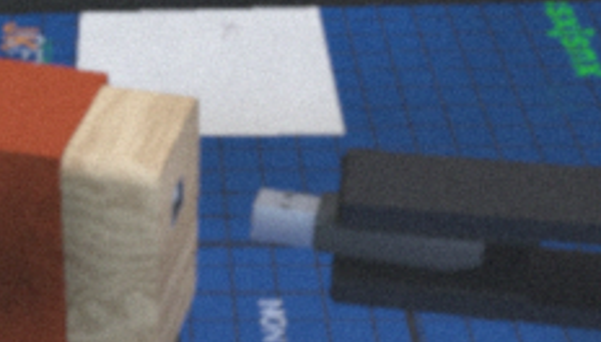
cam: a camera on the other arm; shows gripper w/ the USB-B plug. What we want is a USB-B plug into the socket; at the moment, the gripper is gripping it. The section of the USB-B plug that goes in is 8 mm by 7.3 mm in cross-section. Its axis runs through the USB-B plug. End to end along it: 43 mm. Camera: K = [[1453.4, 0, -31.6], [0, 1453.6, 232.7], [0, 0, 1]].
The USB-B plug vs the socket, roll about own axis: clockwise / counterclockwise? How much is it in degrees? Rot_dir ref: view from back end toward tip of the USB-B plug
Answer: Hard to tell from this view: probably between 12 degrees clockwise and 18 degrees counterclockwise. A closer look or another angle would help.

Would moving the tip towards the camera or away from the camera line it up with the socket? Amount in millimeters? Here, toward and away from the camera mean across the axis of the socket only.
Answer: Can't tell exactly from this view: somewhere between 7.0 mm towards and 4.0 mm away. A closer look or another angle would help.

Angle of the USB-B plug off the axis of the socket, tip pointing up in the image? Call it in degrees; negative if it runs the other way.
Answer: 0
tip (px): (256, 212)
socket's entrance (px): (177, 199)
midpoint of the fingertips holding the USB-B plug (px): (335, 225)
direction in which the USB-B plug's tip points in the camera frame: [-0.93, -0.16, 0.33]
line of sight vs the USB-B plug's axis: 81 degrees
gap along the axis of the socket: 15.9 mm
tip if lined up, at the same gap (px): (256, 211)
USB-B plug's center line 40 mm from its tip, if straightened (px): (469, 244)
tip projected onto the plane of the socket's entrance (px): (177, 199)
